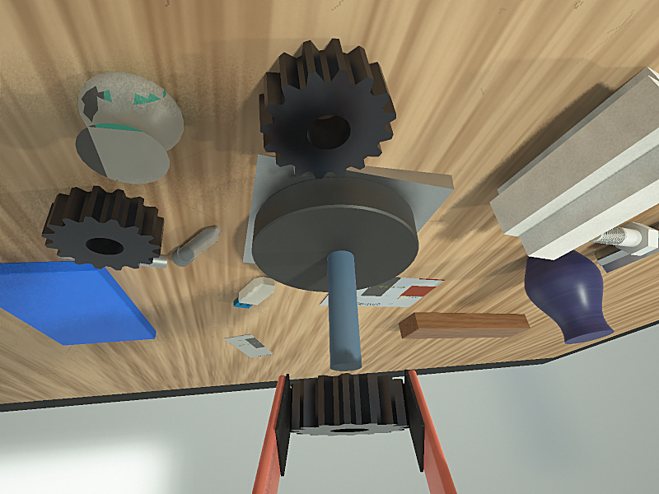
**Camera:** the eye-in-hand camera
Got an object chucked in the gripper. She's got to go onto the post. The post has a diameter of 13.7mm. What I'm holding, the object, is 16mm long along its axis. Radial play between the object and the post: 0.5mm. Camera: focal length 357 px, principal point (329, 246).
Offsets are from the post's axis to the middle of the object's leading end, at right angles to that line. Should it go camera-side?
No.
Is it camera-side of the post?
Yes.
